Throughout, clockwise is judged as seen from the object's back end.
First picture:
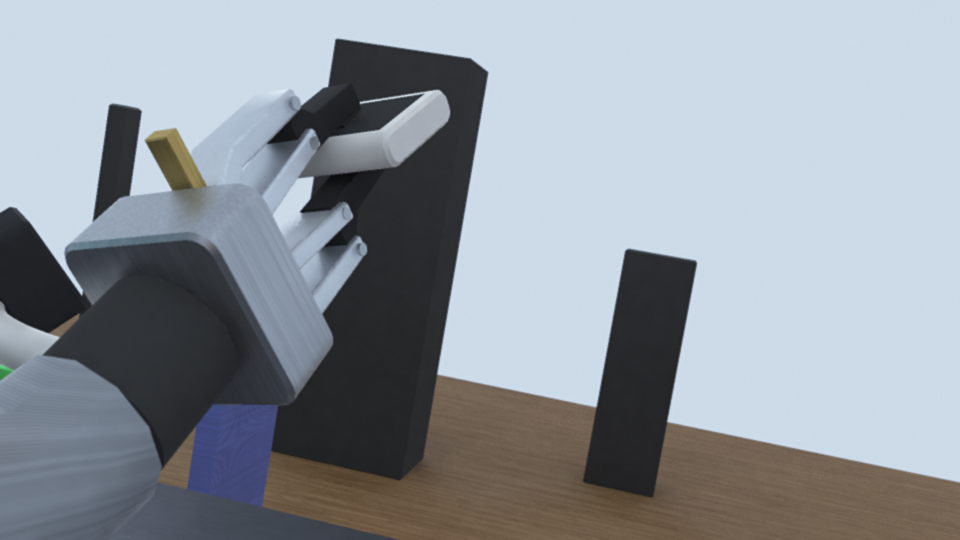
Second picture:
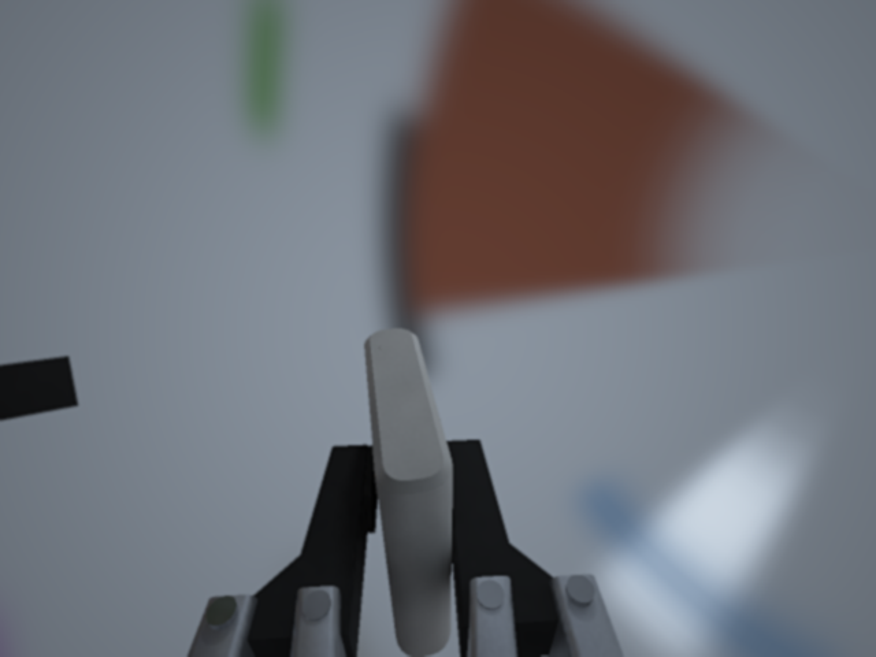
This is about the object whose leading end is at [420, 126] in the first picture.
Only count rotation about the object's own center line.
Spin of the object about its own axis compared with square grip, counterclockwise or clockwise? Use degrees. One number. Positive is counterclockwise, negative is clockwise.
8
